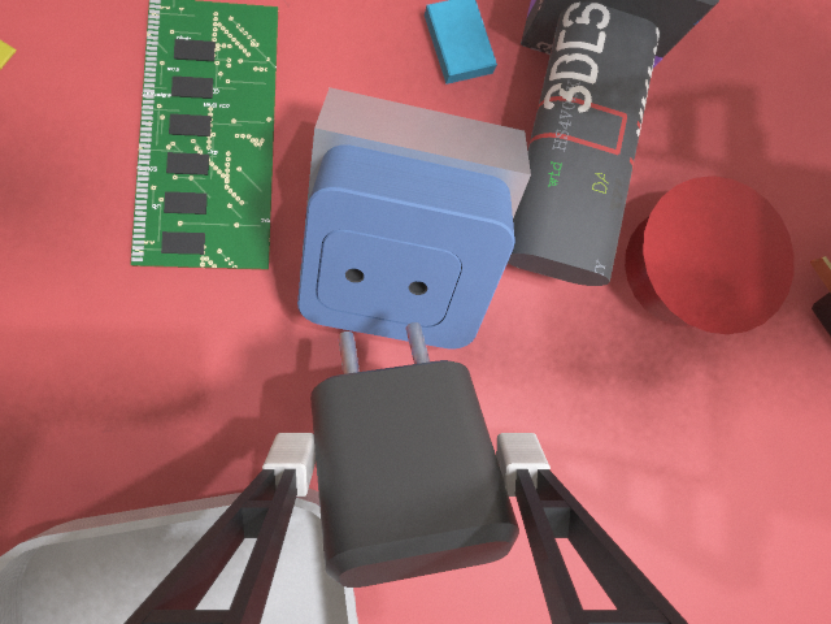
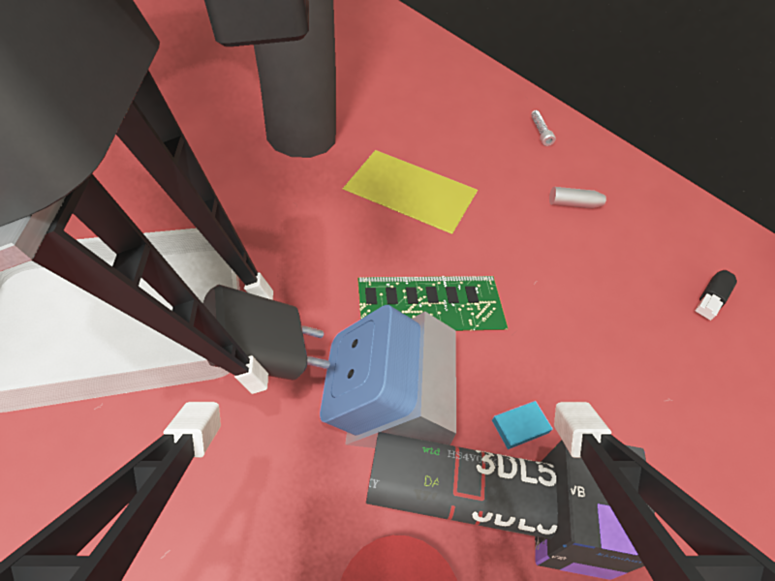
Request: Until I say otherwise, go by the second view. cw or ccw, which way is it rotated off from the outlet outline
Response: ccw
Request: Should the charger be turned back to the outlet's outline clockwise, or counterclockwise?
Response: clockwise
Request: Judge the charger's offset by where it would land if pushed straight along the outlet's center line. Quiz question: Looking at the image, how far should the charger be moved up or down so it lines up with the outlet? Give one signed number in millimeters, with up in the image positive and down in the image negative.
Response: +2.5 mm
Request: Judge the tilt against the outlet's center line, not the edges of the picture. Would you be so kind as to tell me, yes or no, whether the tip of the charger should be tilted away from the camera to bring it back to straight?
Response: No
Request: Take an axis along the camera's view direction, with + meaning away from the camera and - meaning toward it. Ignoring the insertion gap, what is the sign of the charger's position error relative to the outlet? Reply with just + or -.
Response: +
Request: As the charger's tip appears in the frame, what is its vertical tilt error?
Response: Tip tilted up
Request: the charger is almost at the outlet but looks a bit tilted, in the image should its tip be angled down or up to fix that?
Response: its tip should be angled down.
